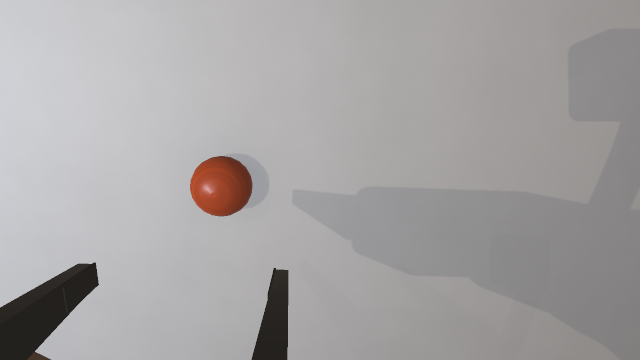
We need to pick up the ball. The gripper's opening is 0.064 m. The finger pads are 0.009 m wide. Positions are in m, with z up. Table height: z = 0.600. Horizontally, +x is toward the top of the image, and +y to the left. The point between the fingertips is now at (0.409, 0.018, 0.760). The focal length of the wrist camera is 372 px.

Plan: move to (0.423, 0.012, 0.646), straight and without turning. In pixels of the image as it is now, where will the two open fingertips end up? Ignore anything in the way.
(205, 164) and (303, 167)

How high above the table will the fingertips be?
0.046 m

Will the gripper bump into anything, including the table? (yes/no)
no

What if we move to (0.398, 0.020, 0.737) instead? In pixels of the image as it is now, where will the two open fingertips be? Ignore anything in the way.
(128, 269) and (277, 273)
